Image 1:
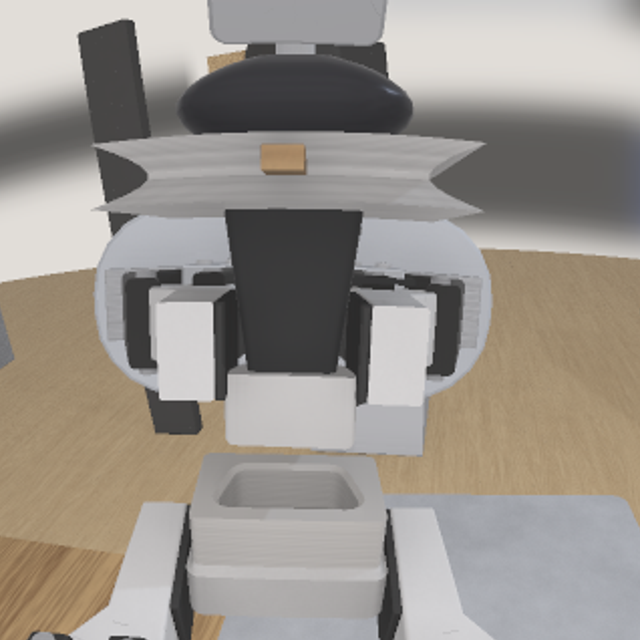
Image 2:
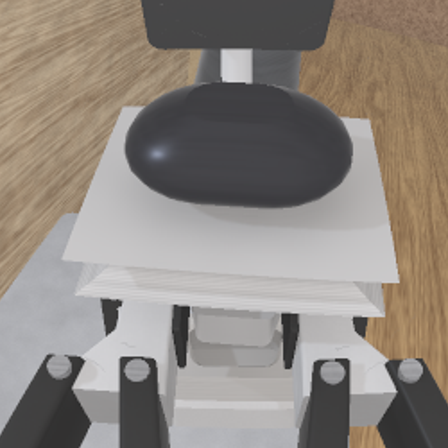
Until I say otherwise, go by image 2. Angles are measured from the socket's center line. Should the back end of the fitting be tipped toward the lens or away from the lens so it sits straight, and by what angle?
Away from the lens, 10°
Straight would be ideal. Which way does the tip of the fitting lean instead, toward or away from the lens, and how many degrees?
Away from the lens, 10°
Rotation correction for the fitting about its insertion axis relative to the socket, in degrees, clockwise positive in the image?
-4
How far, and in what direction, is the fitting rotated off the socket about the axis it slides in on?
4 degrees clockwise
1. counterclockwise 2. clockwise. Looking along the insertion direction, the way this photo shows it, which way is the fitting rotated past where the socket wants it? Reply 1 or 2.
2
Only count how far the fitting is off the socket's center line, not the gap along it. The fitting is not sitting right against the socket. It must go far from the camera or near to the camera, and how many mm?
Far from the camera, by 2.0 mm.
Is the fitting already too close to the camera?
Yes
